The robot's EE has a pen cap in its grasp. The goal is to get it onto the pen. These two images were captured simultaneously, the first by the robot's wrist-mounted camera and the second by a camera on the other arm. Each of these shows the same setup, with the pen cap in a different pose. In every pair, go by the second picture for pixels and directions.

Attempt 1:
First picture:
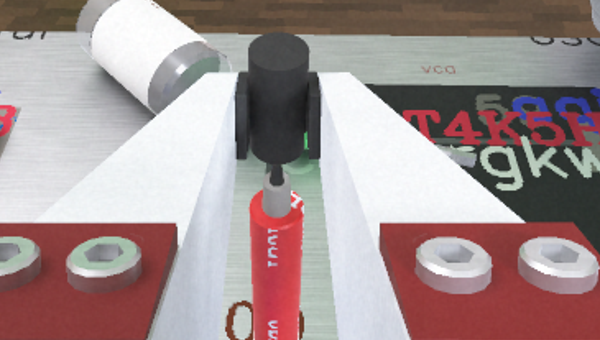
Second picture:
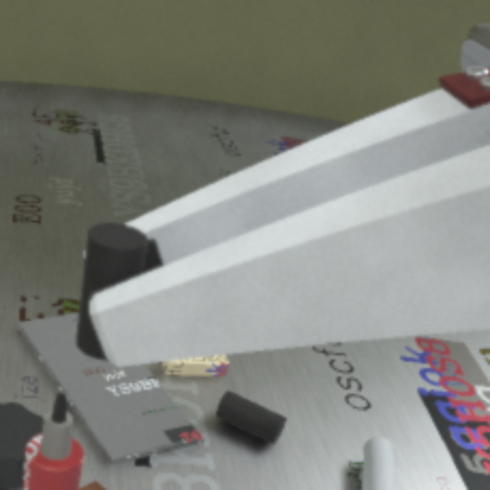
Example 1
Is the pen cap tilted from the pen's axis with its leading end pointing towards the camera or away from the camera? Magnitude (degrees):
towards, 0.4 degrees
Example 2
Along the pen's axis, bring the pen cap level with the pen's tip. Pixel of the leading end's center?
[95, 398]

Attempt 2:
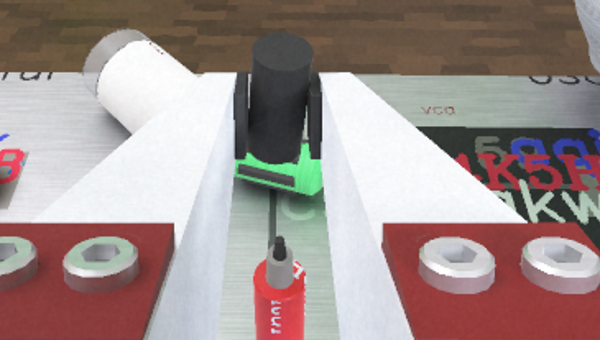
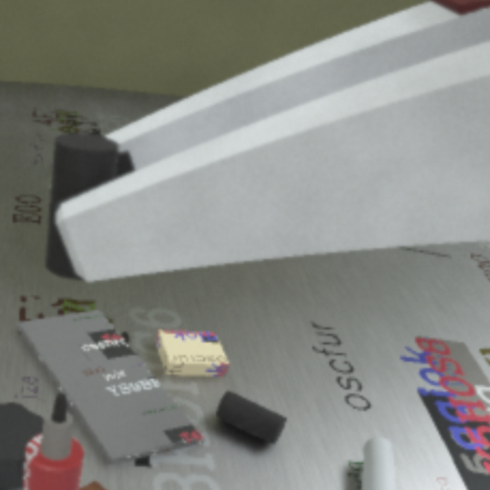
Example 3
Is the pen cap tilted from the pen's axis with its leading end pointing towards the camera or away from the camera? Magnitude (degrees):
towards, 4.0 degrees
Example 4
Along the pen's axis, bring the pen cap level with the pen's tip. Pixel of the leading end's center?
[60, 399]

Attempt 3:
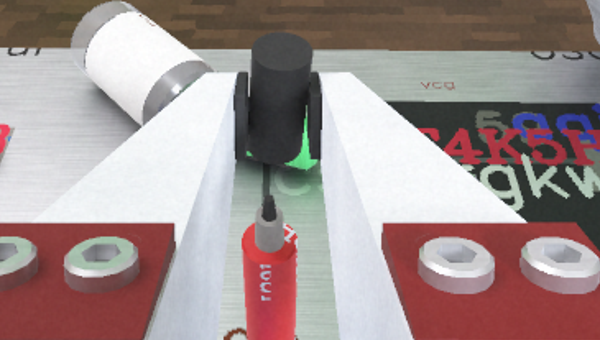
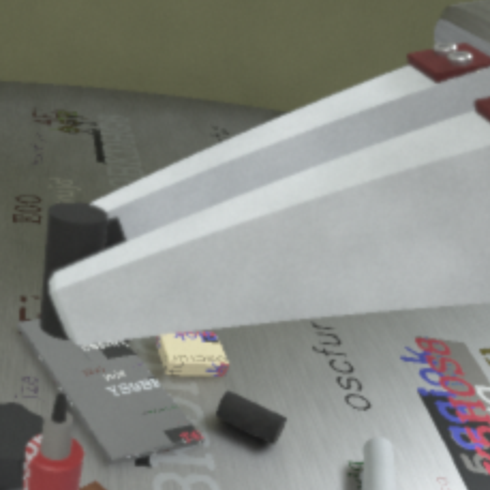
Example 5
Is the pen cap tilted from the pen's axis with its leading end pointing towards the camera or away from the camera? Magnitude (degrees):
towards, 3.5 degrees
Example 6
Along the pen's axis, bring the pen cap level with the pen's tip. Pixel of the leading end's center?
[60, 392]
